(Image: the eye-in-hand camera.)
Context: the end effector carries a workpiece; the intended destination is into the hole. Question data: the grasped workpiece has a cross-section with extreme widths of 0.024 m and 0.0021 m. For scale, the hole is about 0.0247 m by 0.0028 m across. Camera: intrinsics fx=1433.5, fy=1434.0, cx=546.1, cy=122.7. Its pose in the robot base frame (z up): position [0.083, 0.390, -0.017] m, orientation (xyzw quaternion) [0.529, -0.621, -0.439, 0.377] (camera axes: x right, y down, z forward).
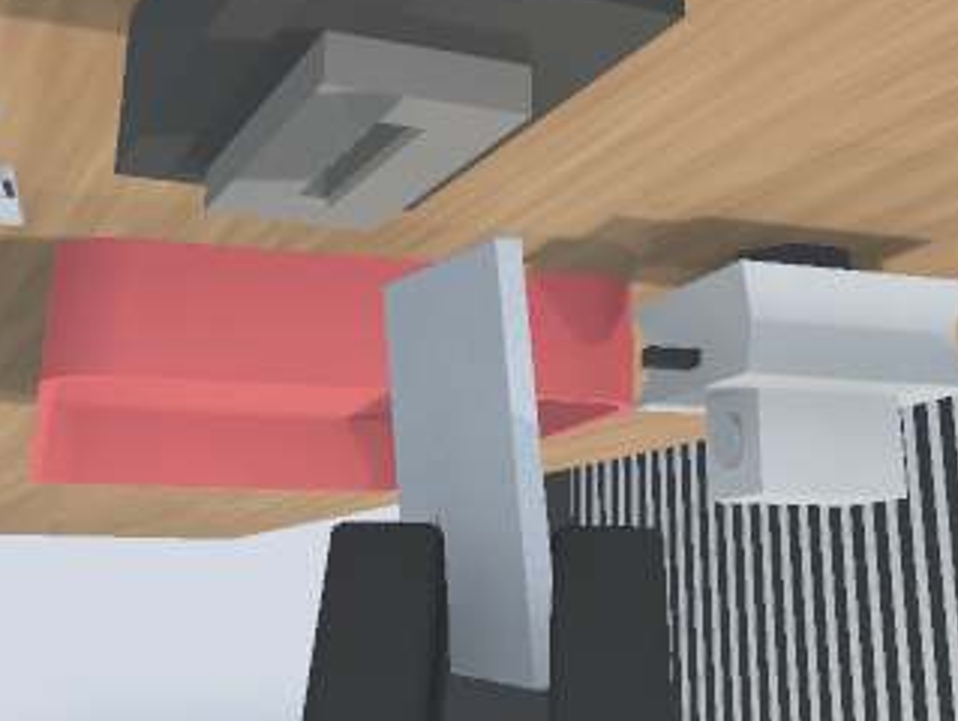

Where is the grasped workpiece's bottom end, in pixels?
(446, 262)
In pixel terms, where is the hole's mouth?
(351, 169)
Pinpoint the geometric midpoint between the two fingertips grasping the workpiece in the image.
(499, 588)
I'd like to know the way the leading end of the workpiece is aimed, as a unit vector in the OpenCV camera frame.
[-0.10, -0.97, 0.23]
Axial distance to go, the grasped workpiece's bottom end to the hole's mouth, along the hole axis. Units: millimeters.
10.3 mm
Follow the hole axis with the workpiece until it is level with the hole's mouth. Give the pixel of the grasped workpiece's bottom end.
(448, 142)
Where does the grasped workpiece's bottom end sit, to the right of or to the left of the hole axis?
right
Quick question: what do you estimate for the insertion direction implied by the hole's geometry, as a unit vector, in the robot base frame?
[0.00, 0.00, -1.00]
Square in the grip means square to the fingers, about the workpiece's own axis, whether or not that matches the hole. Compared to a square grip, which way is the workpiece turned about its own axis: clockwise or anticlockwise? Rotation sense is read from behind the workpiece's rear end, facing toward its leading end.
clockwise
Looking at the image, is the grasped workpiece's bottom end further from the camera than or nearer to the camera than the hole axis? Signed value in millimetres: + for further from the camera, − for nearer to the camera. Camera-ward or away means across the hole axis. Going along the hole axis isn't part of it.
-8.3
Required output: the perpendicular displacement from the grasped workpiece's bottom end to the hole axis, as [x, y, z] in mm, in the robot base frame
[-5.8, 10.2, 0.0]
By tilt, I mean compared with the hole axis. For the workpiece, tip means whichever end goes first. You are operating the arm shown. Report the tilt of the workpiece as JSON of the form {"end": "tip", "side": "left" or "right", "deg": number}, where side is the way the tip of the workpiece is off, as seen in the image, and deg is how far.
{"end": "tip", "side": "left", "deg": 6}
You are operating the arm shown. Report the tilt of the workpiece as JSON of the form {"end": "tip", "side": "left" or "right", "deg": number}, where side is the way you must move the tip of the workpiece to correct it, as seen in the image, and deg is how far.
{"end": "tip", "side": "right", "deg": 6}
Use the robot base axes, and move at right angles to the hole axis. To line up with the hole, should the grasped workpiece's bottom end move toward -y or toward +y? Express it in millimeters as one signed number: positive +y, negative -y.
10.2
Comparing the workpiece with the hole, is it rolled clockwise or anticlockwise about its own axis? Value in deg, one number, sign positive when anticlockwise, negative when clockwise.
-1
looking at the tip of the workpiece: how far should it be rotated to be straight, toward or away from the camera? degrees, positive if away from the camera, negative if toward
+5°
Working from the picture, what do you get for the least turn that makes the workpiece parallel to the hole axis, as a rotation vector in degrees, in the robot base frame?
[-4, 7, 0]
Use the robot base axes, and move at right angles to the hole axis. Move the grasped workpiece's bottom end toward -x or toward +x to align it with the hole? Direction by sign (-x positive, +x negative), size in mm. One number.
5.8
